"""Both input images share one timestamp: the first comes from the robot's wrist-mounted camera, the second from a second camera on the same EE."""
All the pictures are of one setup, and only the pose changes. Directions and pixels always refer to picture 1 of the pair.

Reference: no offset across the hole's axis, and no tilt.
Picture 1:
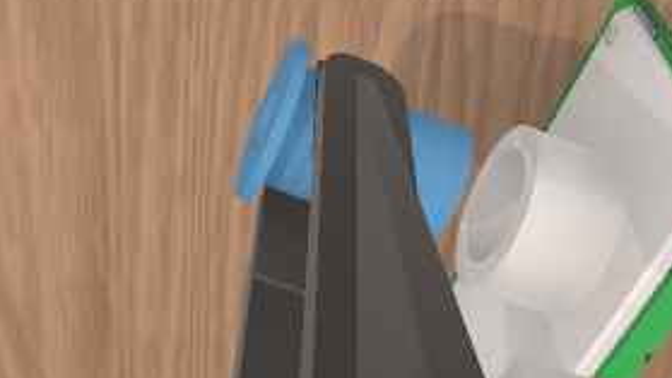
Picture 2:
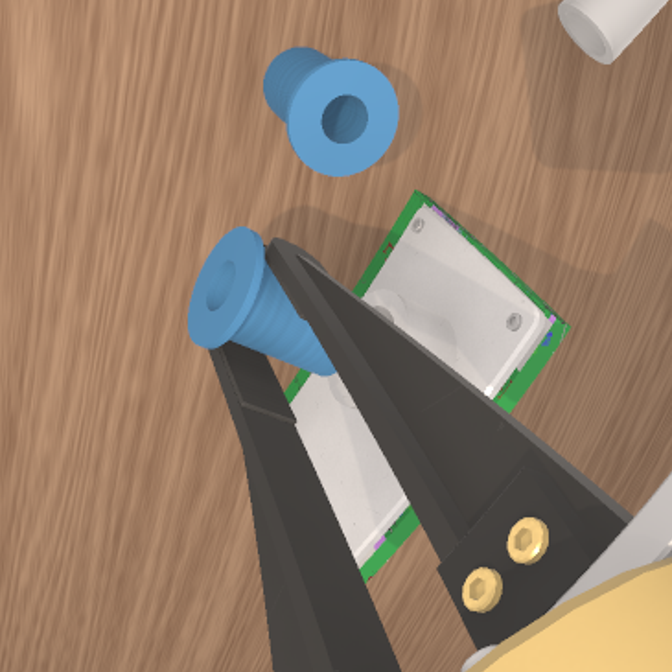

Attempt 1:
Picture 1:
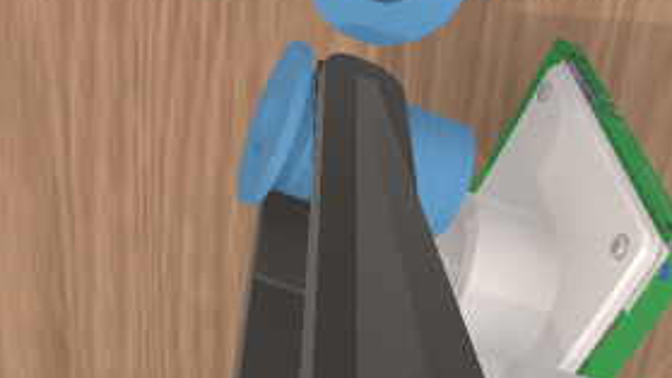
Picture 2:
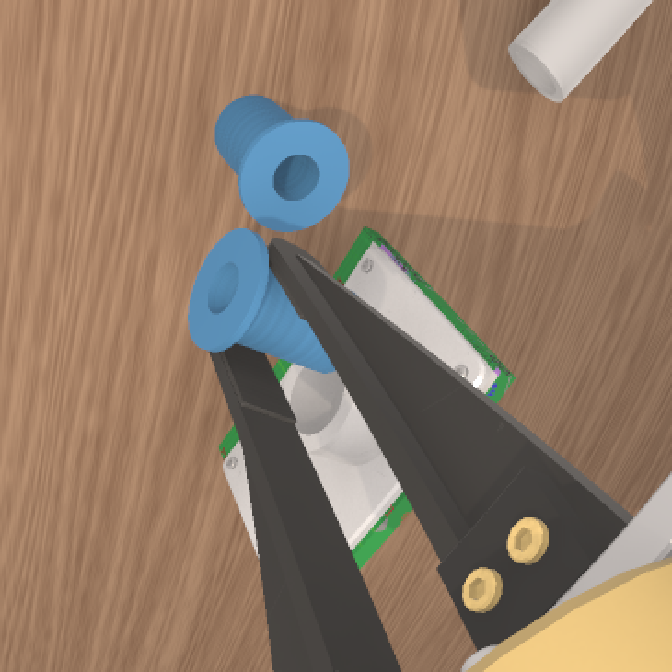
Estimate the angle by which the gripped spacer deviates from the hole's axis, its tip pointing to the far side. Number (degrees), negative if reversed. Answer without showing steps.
0
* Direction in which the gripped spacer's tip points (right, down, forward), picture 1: [0.91, 0.34, 0.24]
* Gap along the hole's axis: 7.3 mm

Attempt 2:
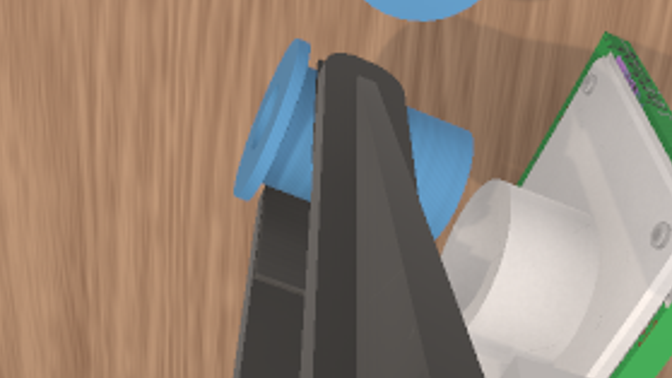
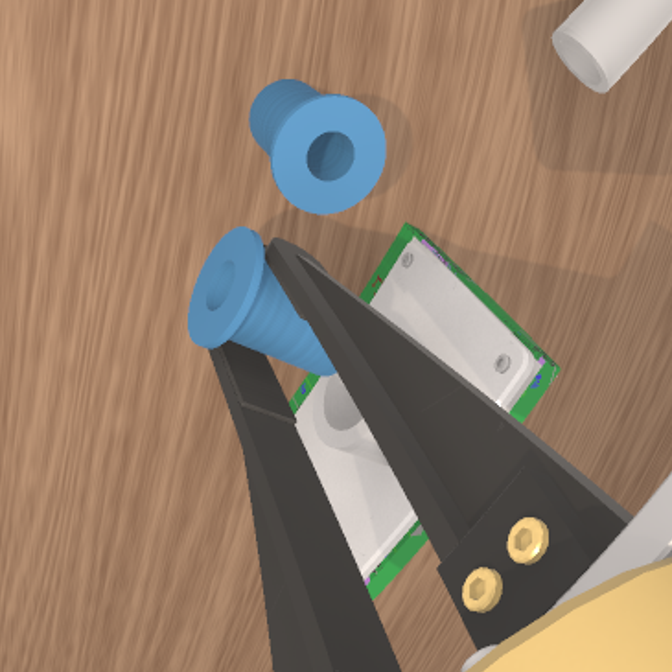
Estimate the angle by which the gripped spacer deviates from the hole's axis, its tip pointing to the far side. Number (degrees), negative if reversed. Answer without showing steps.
0
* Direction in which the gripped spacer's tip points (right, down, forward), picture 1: [0.91, 0.37, 0.16]
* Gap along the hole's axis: 7.9 mm

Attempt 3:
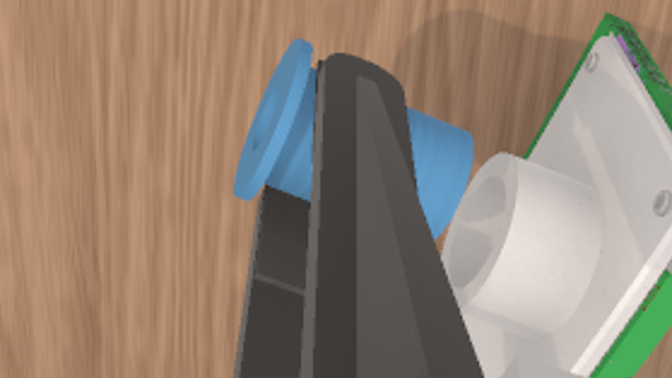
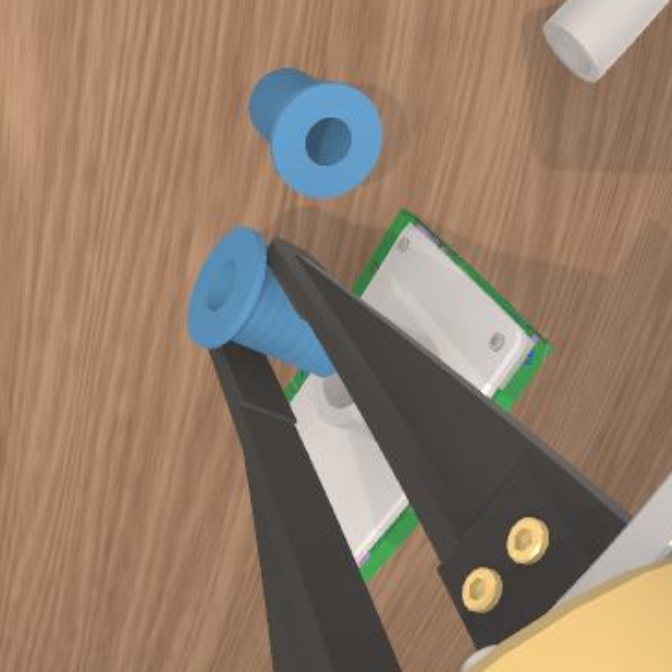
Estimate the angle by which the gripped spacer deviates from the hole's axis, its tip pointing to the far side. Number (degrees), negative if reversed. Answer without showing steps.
1
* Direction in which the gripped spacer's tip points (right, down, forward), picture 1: [0.91, 0.38, 0.19]
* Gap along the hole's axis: 9.1 mm

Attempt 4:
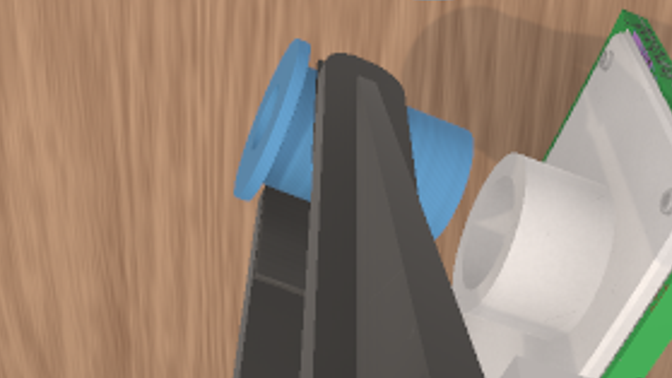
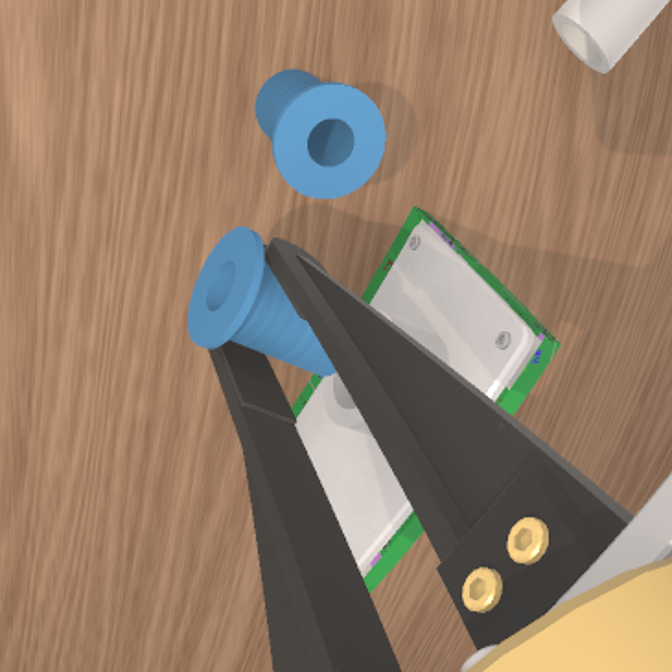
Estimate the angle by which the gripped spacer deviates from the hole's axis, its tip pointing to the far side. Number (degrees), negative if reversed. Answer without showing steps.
3
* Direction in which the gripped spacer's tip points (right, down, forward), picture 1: [0.91, 0.37, 0.17]
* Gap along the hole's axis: 10.4 mm
